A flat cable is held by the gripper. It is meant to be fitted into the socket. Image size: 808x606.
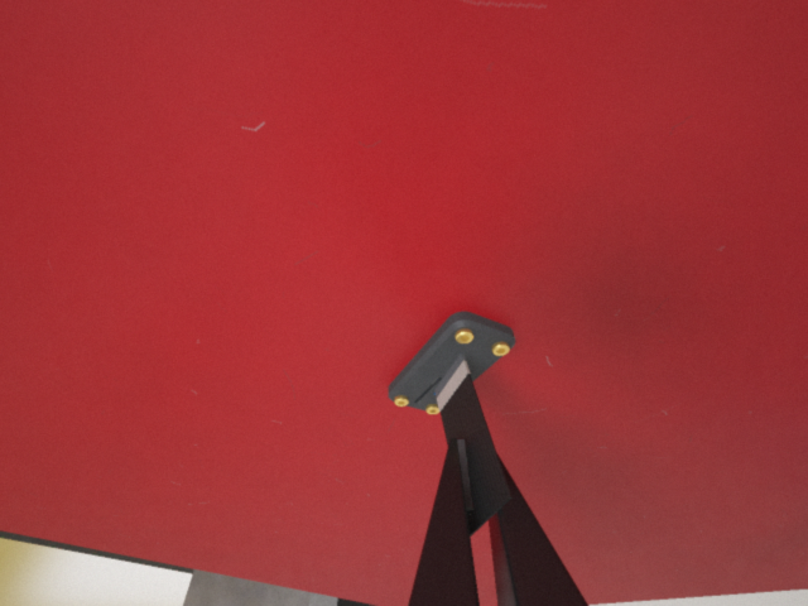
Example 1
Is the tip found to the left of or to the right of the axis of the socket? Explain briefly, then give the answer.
Tip at (448, 372), socket at (427, 390)
Gap along the axis ≈ 2.3 mm
Pushed straight in, it lands at (448, 367)
Its miss has a component of 21.9 px to the right
Scale that way ≈ 2.65 px/mm
Offset = 21.9 / 2.65 = 8.3 mm
Answer: Right
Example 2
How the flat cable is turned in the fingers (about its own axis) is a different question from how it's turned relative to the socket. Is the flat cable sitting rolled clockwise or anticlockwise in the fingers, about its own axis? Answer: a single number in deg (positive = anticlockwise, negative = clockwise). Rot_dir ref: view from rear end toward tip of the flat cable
-25
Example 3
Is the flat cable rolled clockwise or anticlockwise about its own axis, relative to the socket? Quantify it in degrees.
1° anticlockwise
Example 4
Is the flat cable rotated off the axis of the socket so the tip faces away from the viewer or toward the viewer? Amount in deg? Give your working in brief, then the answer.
If it were straight, the flat cable would be seen about 56° from end-on
It's seen about 46° from end-on
Its rear end leans 56 - 46 = 10° toward the viewer, so its tip points away from the viewer
Answer: 10° away
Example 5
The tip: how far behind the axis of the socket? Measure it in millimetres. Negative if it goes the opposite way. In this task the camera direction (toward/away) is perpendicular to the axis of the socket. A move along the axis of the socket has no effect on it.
-15.2
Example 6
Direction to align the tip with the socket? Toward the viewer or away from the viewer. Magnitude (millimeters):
15.2 mm away
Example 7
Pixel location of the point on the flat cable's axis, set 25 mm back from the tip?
(464, 430)
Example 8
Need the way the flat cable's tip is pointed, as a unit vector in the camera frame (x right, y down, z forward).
[-0.09, -0.55, 0.83]
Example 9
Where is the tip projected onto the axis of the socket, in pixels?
(428, 396)
